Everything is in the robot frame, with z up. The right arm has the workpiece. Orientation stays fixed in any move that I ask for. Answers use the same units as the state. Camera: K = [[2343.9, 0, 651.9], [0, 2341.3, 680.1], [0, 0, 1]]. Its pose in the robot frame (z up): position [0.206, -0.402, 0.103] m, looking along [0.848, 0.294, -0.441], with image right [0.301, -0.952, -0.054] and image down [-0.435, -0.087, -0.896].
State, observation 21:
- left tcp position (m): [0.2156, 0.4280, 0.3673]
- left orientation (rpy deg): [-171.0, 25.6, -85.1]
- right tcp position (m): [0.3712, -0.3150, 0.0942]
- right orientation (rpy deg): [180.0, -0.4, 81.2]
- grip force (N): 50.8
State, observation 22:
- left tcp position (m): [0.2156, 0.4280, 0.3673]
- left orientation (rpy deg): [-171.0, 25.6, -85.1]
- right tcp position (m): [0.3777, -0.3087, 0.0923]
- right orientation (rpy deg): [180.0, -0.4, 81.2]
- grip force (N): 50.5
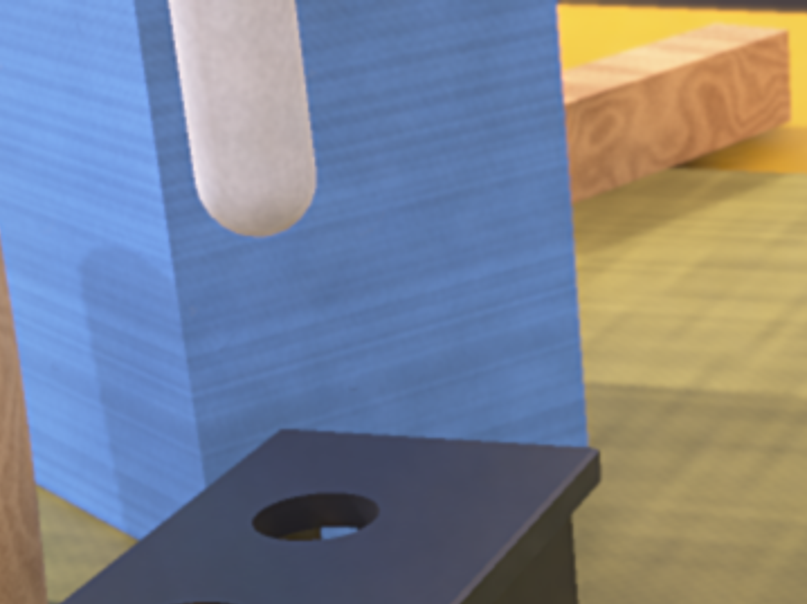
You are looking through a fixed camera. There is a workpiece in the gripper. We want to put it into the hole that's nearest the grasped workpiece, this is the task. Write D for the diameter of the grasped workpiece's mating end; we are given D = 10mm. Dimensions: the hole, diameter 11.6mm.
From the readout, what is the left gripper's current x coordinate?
0.2156 m
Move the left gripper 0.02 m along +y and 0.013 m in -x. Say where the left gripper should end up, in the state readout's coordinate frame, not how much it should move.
[0.2026, 0.4480, 0.3673]
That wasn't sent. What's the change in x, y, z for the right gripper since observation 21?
[0.0065, 0.0063, -0.0019]
